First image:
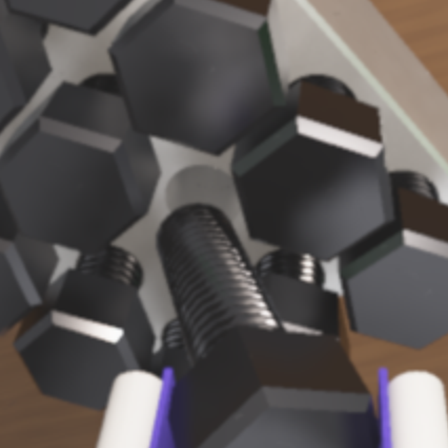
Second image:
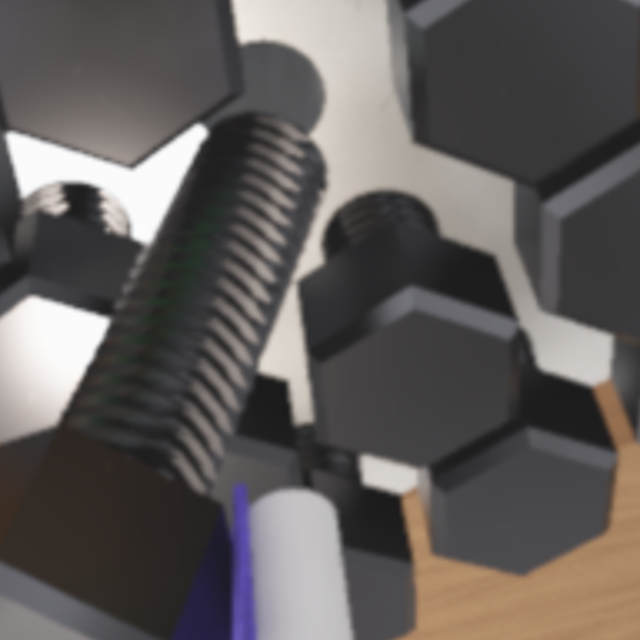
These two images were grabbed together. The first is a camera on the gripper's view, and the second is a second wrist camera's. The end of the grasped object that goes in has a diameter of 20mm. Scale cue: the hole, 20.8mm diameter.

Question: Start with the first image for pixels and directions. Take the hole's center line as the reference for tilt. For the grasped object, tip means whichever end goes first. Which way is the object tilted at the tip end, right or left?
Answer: Left

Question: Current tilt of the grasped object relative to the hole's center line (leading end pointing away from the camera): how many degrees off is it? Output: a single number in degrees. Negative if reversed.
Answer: +14

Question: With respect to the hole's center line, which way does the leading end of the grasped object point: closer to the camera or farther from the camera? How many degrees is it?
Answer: 14 degrees farther

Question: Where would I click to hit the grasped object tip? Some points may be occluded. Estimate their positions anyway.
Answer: (194, 237)

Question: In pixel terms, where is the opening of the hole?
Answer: (203, 198)

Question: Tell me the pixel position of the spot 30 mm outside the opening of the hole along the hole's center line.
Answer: (186, 269)

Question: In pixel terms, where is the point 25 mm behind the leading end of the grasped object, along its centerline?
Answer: (214, 288)

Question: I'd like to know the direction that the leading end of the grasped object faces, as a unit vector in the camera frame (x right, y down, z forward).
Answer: [-0.35, -0.47, 0.81]

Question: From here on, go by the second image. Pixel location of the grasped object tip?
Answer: (264, 164)

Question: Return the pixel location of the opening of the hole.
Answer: (260, 99)

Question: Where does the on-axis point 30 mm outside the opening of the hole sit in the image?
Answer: (274, 203)

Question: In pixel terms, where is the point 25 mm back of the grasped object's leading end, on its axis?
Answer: (213, 279)

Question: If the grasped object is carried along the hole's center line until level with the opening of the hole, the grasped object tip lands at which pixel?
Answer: (256, 103)

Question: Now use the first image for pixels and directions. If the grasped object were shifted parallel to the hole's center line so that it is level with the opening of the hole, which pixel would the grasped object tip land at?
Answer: (204, 196)

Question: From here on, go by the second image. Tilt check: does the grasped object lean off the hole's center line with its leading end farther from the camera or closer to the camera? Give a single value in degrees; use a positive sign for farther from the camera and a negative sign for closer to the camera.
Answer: -5

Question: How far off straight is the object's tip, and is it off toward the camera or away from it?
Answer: 5°, toward the camera

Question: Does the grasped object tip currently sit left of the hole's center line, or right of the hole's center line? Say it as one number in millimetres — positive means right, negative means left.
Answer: -0.6

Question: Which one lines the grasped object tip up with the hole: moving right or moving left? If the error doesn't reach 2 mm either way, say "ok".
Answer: ok
